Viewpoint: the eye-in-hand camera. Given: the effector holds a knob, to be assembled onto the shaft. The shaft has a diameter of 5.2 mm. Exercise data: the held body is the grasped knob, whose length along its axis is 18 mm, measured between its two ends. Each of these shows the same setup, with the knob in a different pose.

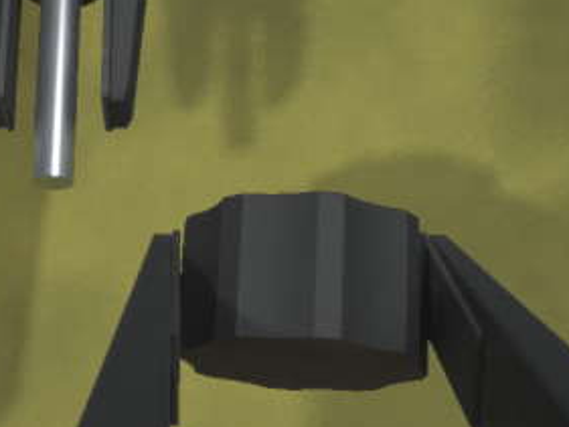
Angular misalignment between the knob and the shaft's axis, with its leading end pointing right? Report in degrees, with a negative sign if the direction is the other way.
4
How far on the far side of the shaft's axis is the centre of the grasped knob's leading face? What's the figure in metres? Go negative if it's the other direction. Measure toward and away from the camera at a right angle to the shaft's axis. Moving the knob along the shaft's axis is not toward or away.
0.0146
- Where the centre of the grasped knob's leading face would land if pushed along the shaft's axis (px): [305, 222]

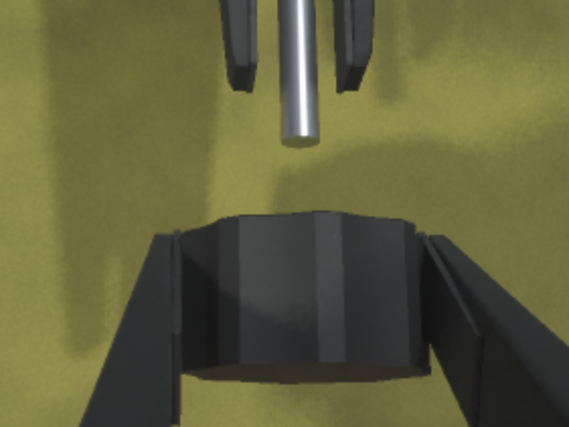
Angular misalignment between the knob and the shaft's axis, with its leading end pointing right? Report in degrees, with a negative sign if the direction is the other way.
0
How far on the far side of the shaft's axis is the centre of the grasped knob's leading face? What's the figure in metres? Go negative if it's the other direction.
0.0017
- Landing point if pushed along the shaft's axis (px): [299, 146]

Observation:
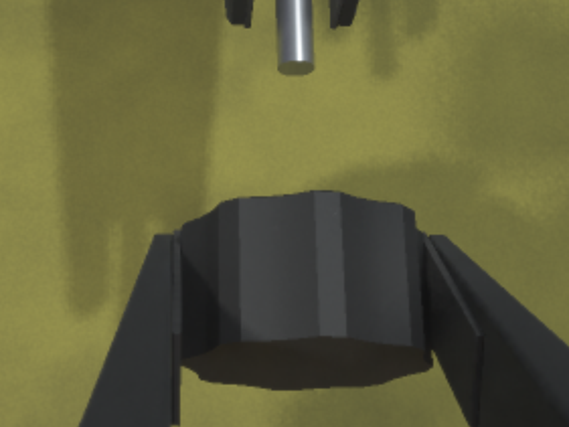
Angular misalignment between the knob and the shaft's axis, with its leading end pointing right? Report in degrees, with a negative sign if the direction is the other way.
0
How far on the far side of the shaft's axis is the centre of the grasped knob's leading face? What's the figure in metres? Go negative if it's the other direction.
0.0000
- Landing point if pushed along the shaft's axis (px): [296, 68]

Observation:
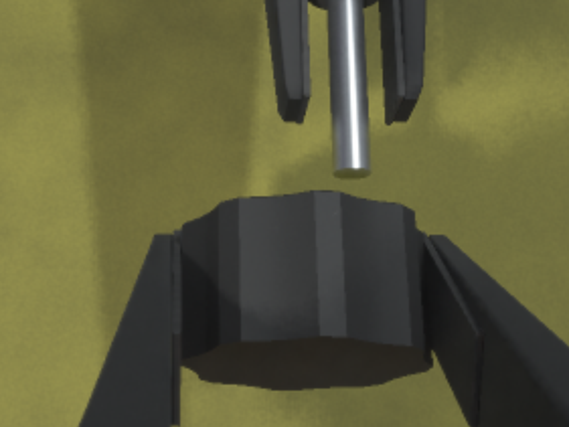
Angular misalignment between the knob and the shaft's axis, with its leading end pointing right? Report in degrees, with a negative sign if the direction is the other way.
0
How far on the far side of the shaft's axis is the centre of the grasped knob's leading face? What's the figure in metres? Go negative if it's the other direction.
-0.0025
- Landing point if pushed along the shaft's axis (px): [299, 169]

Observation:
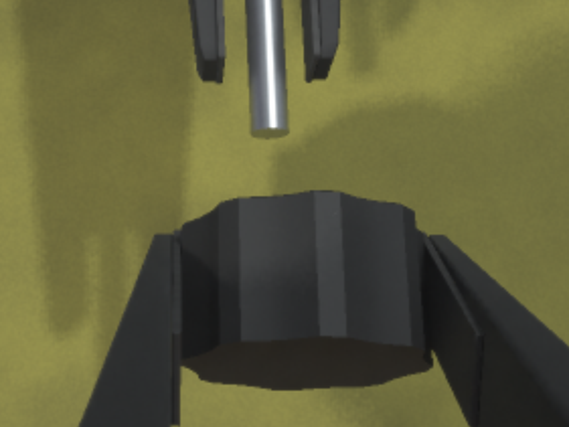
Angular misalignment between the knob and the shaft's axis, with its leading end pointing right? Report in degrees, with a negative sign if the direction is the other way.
1
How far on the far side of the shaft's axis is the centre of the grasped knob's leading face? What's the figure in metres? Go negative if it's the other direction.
0.0008
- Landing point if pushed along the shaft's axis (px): [296, 134]

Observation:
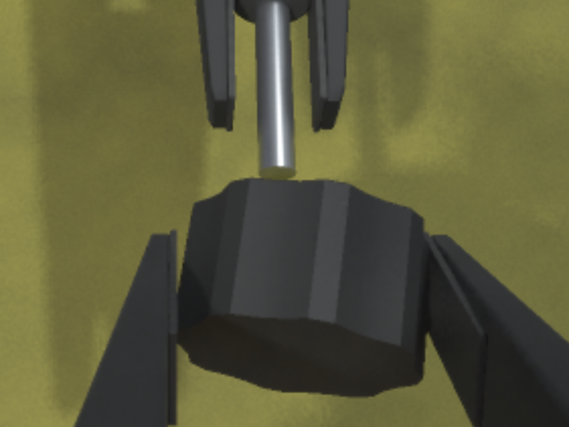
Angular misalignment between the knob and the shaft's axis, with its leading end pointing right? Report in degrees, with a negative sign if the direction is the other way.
9
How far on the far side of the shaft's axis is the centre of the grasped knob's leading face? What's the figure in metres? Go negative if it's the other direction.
-0.0038
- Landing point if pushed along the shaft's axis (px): [308, 161]

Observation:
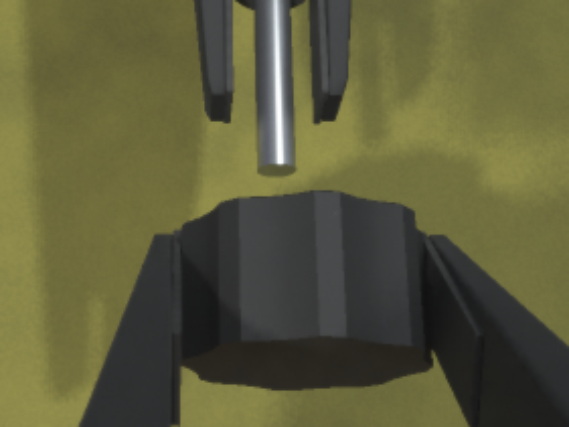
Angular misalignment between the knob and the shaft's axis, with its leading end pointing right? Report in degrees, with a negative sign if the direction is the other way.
0
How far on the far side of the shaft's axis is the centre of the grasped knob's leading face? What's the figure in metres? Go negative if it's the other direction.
0.0014
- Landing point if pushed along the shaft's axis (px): [299, 173]

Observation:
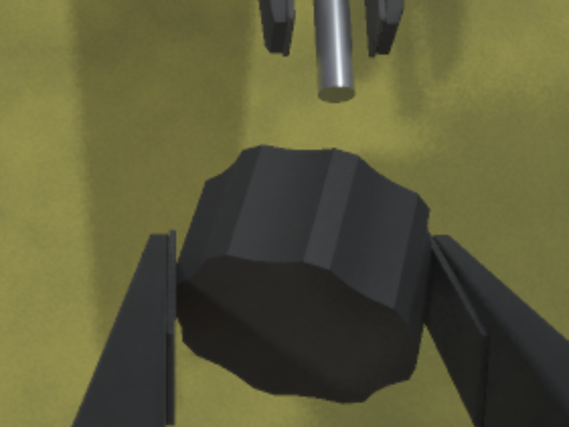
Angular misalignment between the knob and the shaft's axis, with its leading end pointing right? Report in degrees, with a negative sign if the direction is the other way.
14
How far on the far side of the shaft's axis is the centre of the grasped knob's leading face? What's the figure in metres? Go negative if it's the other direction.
0.0001
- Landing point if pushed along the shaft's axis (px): [312, 96]
